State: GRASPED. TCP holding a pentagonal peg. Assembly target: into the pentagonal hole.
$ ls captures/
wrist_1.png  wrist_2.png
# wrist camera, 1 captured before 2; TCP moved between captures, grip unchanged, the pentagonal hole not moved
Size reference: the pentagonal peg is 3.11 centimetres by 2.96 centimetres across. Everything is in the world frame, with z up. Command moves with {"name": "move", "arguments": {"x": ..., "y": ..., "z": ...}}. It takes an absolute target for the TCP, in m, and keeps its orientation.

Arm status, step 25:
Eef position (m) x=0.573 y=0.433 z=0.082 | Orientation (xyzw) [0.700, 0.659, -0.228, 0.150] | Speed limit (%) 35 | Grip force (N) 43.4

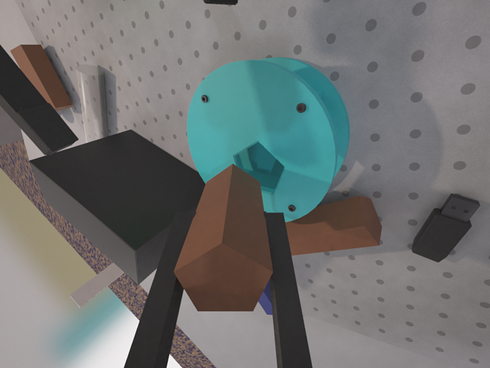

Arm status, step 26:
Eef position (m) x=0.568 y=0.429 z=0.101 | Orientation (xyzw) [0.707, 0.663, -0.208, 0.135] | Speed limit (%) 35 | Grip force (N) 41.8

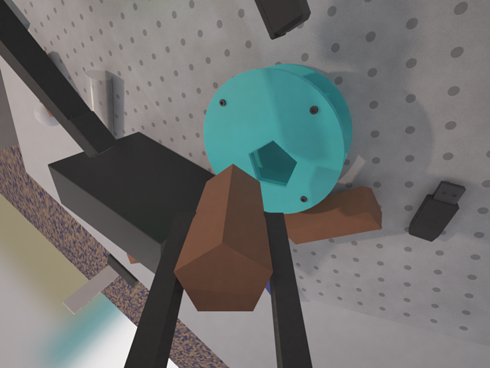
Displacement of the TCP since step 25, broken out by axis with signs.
x=-0.005 y=-0.004 z=0.019
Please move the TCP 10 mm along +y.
{"name": "move", "arguments": {"x": 0.568, "y": 0.439, "z": 0.101}}
